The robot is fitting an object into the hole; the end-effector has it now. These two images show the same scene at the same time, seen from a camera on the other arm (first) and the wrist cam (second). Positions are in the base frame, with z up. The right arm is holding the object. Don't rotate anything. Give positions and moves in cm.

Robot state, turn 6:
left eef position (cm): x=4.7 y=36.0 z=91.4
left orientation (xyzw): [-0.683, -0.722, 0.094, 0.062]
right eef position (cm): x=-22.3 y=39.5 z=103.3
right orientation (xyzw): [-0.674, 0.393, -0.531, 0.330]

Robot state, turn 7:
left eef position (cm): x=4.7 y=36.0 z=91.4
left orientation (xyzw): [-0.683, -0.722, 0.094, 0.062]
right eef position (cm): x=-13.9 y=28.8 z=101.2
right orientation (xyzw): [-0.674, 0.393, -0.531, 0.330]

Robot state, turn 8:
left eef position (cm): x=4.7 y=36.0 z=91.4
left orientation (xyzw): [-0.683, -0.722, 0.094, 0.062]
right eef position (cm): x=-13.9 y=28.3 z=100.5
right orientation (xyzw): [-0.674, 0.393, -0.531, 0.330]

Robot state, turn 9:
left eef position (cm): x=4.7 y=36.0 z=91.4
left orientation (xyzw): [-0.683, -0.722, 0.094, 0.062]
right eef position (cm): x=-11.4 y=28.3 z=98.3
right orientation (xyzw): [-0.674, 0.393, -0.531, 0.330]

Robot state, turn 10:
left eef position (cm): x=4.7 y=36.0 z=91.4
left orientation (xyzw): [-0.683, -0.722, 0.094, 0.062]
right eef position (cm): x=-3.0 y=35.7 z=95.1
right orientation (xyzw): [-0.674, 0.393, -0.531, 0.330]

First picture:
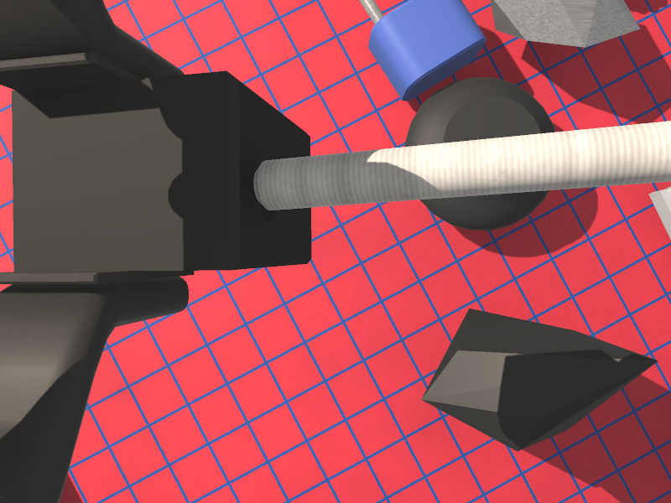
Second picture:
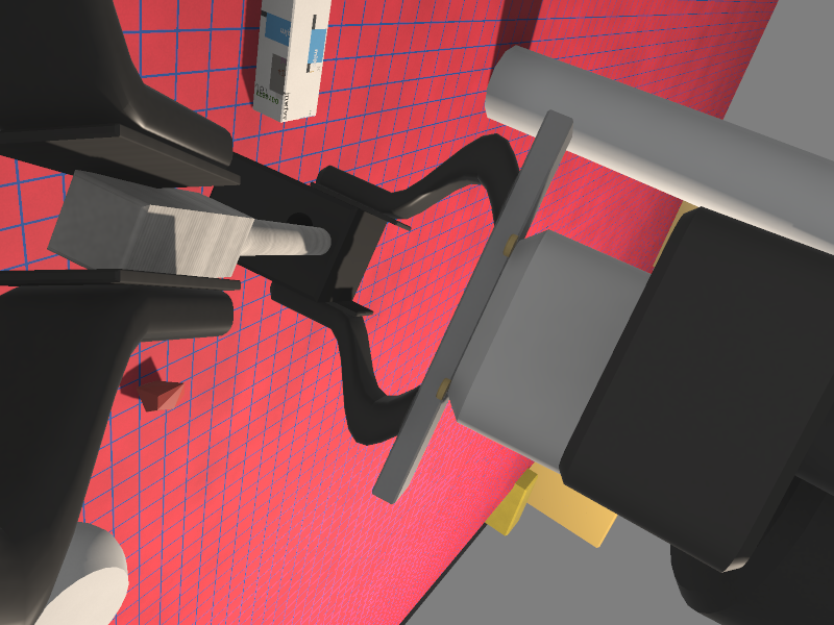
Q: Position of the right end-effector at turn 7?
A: x=-13.9 y=28.8 z=101.2
